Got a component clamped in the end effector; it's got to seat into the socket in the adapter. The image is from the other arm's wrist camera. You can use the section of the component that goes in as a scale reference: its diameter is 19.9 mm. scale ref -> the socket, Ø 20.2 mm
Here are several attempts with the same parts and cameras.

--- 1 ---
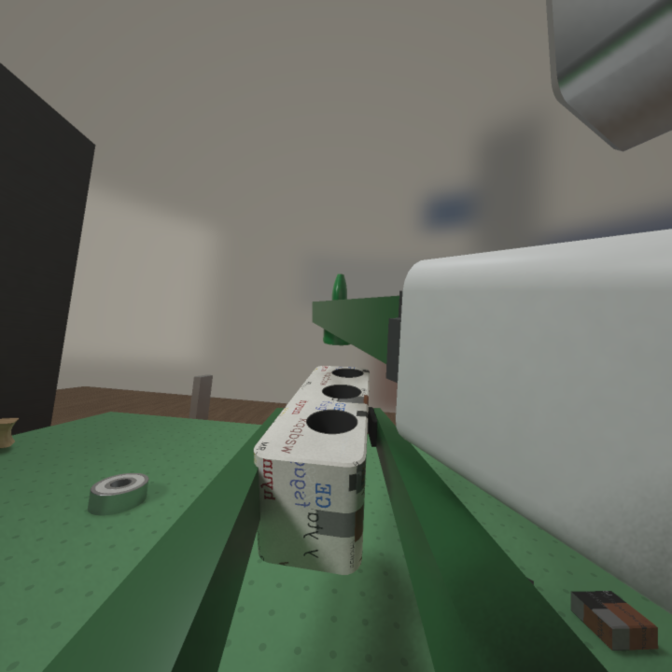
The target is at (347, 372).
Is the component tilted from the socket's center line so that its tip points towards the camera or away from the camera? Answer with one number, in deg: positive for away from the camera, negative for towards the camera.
-1
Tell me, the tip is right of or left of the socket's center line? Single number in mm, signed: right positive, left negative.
-7.2
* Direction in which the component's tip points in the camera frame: [-0.05, 0.99, 0.14]

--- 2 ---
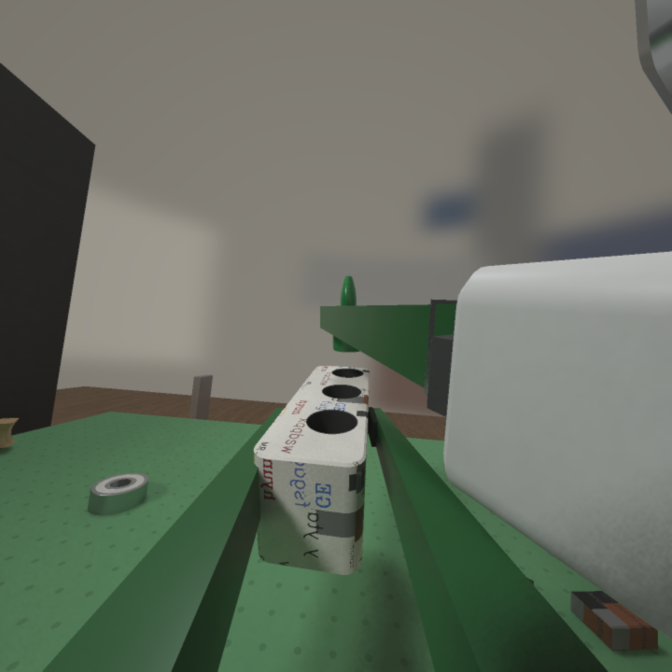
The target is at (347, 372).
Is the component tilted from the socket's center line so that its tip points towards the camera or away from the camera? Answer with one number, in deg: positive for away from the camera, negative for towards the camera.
-1
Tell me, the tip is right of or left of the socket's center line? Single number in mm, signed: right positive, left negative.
0.1
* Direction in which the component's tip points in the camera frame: [0.00, 0.99, 0.14]

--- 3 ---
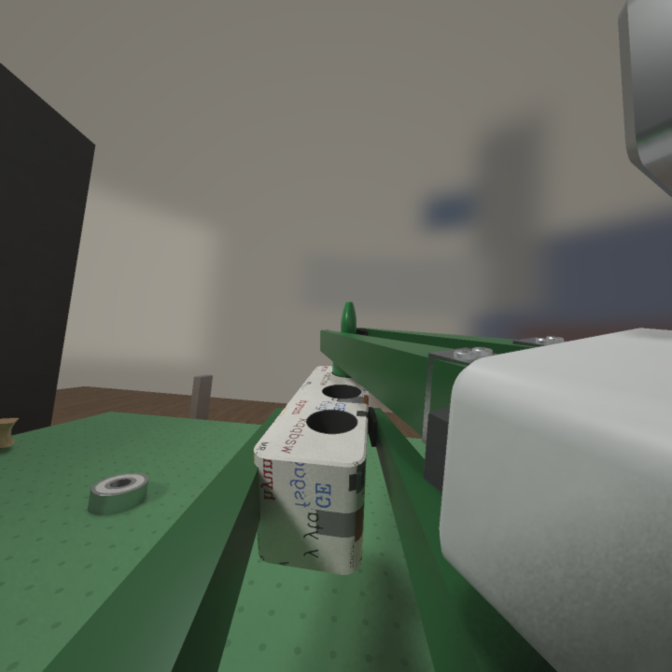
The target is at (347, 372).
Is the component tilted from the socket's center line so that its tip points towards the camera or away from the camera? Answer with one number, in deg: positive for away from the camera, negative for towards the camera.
0
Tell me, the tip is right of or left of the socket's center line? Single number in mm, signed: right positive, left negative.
0.0
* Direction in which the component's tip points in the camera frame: [-0.02, 0.99, 0.16]

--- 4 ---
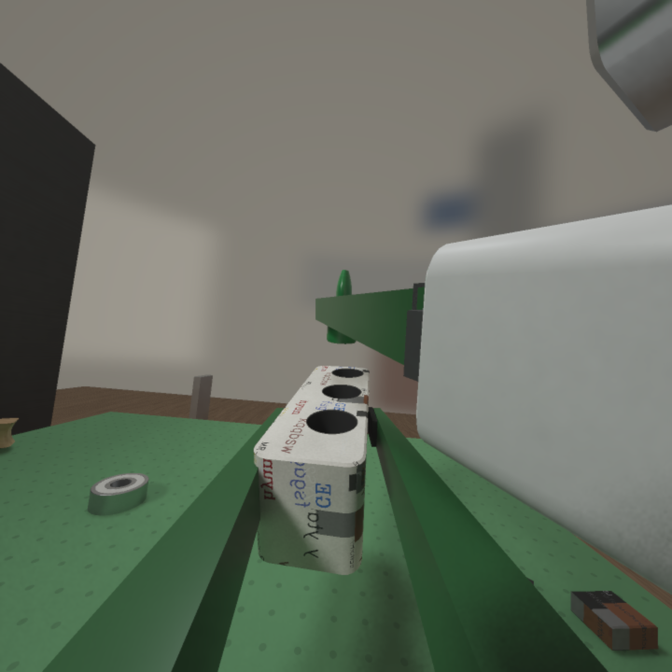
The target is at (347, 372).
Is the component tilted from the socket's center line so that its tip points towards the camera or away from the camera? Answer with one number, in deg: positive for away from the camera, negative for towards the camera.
0
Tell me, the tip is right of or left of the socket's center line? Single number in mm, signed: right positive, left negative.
-4.5
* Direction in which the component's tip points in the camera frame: [-0.05, 0.99, 0.16]

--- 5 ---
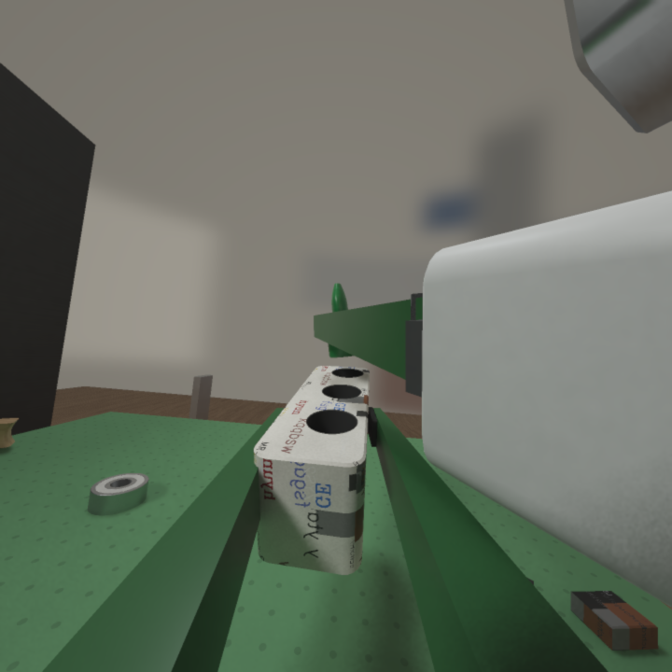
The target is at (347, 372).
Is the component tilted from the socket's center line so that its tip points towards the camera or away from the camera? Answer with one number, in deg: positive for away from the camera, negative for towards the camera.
-10
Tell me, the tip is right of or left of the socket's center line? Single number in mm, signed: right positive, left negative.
-2.1
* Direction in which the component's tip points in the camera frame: [0.10, 1.00, -0.01]

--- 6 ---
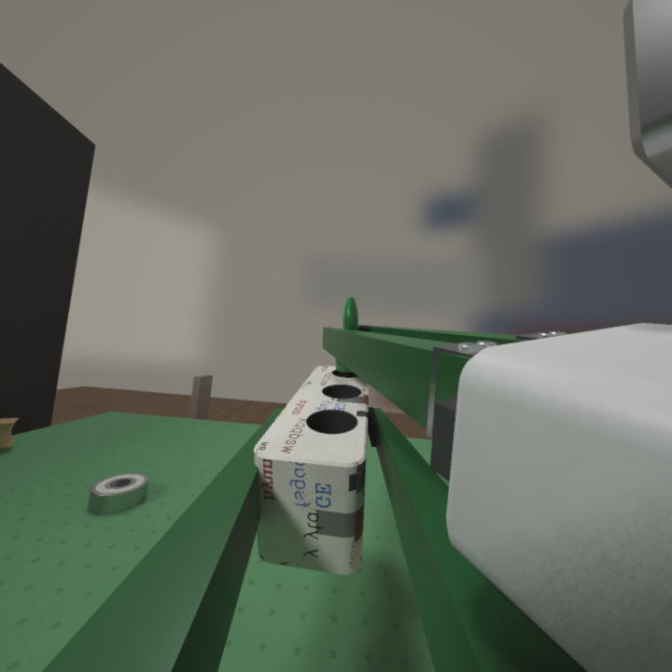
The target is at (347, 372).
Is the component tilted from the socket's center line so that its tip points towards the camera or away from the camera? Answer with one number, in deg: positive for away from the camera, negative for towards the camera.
-4
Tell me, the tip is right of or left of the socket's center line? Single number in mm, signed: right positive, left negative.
2.1
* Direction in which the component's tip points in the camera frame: [0.01, 1.00, 0.09]
